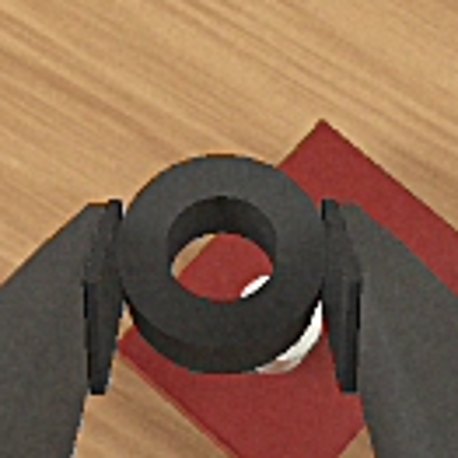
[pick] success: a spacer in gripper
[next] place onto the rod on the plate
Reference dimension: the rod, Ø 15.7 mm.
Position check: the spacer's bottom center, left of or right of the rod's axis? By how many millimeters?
Left, 10.9 mm
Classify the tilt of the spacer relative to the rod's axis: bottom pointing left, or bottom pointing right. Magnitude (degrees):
Right, 2°
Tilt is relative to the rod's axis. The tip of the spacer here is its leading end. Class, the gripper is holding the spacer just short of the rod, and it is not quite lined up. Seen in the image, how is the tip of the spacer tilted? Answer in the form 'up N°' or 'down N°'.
down 10°
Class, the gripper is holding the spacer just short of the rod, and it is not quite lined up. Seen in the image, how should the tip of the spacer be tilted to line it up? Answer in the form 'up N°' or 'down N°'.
up 10°
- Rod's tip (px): (279, 314)
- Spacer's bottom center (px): (222, 280)
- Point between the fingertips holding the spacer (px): (221, 249)
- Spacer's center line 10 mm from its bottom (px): (221, 255)
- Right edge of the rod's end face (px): (312, 314)
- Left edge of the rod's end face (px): (247, 314)
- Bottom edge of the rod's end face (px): (280, 346)
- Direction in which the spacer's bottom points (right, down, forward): [0.01, 0.39, 0.92]
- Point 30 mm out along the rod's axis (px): (295, 279)
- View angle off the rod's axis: 11°
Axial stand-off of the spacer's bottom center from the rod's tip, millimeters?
Hard to tell when looking along the axis: probably 16 to 36 mm. A look from the side would help.
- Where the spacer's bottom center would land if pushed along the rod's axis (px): (218, 306)
